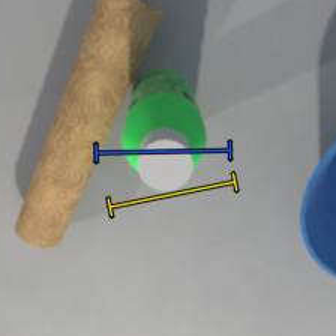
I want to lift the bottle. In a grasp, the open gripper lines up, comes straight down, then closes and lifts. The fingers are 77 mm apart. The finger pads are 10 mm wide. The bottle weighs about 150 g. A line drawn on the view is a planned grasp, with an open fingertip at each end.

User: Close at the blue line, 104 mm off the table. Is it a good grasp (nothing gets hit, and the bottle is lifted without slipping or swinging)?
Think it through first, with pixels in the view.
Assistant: Open fingertips: [96, 153] and [230, 150]
Way in: clear.
The fingers overlap it by 29 mm from their tips.
Width at the pads: 35 mm
Once gripped, the pads press on it about 30° from head-on.
Weight: about 150 g
Center of mass: [163, 123], 2 mm horizontally from the middle of where it's gripped
The pads can hold that.
Answer: Yes.
